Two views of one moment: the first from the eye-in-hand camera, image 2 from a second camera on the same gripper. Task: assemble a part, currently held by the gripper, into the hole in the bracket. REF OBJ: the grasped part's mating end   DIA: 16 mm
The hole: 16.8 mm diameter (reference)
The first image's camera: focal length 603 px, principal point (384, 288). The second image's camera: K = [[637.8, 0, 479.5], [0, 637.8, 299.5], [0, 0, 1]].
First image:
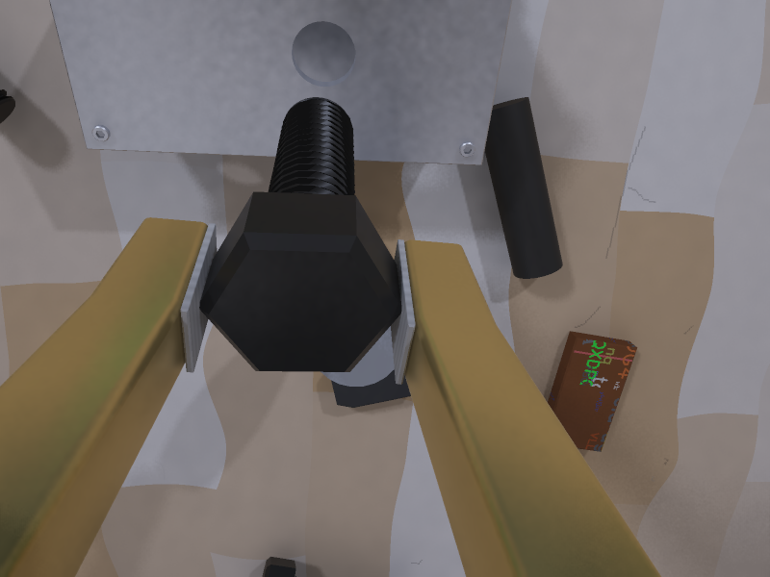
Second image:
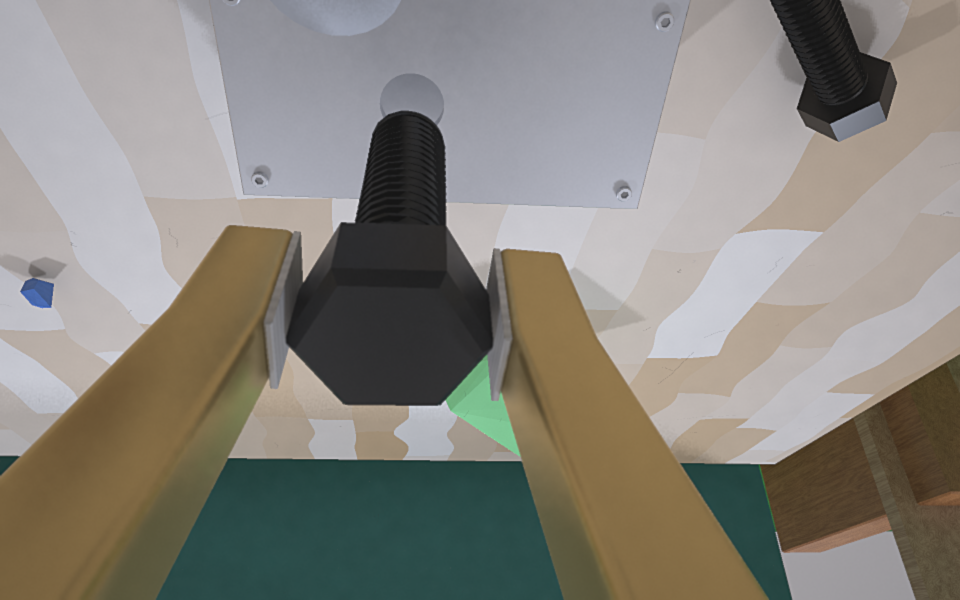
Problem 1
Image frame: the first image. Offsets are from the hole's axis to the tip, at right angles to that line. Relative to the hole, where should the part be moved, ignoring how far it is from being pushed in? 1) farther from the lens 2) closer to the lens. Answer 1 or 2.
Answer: 2
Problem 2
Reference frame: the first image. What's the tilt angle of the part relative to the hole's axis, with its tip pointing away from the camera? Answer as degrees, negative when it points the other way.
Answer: 0
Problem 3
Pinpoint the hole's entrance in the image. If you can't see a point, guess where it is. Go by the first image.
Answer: (323, 55)
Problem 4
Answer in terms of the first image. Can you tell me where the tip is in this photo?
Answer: (317, 130)
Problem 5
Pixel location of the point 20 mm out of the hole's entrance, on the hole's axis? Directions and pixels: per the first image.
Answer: (321, 81)
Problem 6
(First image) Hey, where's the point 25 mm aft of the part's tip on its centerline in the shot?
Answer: (313, 183)
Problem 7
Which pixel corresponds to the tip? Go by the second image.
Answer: (408, 144)
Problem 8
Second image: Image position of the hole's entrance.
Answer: (412, 105)
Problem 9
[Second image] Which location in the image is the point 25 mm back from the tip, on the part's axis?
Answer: (402, 204)
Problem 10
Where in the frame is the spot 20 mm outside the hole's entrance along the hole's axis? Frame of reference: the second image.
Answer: (409, 137)
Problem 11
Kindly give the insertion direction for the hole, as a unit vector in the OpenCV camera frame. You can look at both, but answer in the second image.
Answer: [-0.05, -0.62, 0.78]
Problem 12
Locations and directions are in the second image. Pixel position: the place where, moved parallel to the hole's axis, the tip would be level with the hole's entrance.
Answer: (413, 85)
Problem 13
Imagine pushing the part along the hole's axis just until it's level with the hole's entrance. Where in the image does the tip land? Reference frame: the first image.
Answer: (322, 75)
